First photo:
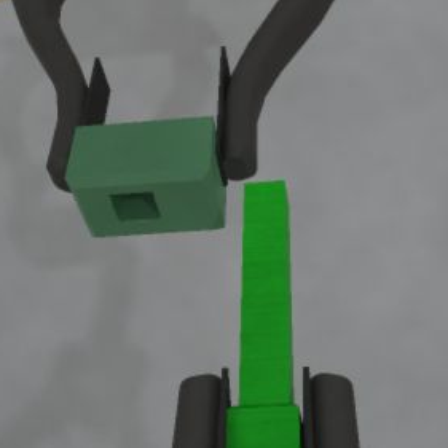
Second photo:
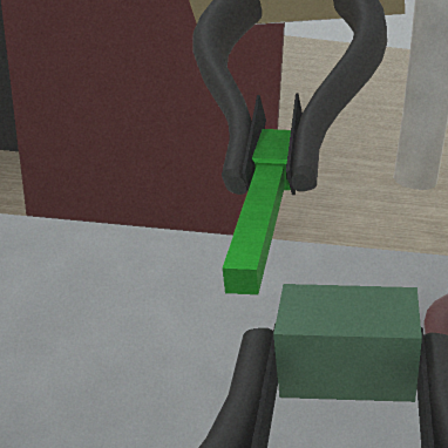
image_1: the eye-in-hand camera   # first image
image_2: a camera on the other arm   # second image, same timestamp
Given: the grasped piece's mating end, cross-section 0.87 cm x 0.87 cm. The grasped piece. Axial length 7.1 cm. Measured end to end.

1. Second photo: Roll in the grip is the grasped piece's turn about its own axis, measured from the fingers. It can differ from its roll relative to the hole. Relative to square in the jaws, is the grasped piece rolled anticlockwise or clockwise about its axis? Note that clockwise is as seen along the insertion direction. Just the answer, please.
anticlockwise
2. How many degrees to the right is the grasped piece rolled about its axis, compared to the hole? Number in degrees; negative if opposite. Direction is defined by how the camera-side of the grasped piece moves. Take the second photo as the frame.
1
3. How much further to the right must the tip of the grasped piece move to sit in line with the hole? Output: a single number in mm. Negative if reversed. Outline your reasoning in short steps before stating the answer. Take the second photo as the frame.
Tip at [240, 281], hole at [359, 309]
Gap along the axis ≈ 3.1 mm
Pushed straight in, it lands at [238, 290]
Its miss has a component of 122.7 px to the left
Scale that way ≈ 3.99 px/mm
Offset = 122.7 / 3.99 = 30.8 mm
=> 30.8
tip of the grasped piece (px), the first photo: [266, 194]
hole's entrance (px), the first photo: [135, 207]
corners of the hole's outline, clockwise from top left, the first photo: [108, 195], [152, 192], [161, 219], [119, 222]
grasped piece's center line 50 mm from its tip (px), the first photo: [267, 420]
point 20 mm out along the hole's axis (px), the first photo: [125, 282]
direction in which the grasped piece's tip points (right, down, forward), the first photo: [0.01, -0.75, 0.66]
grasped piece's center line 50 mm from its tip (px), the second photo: [271, 175]
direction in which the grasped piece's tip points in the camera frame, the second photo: [-0.03, 0.52, -0.86]
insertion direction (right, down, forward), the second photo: [-0.03, 0.52, -0.85]
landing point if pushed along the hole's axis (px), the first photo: [266, 183]
